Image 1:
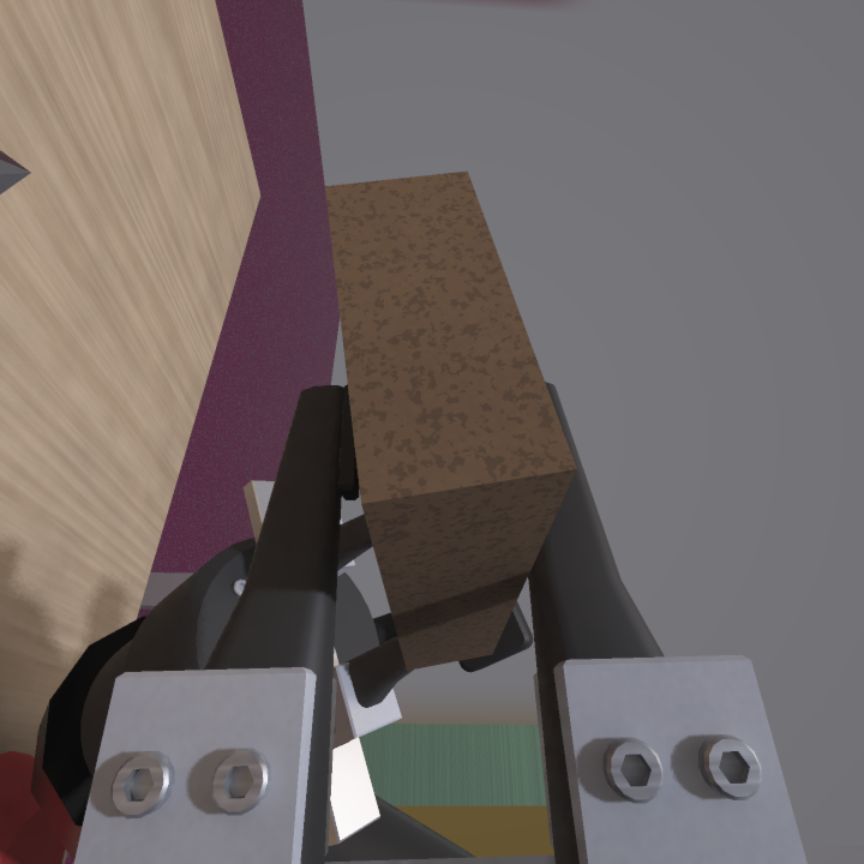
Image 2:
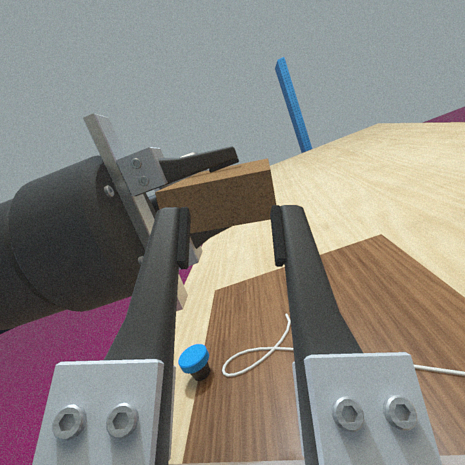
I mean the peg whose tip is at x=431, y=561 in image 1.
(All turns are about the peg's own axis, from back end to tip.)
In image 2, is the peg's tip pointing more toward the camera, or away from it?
Toward

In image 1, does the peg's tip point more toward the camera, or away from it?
Away

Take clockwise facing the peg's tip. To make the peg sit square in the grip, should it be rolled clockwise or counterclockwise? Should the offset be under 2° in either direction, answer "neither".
Counterclockwise

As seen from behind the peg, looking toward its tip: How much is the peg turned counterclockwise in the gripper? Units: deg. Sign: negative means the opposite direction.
9
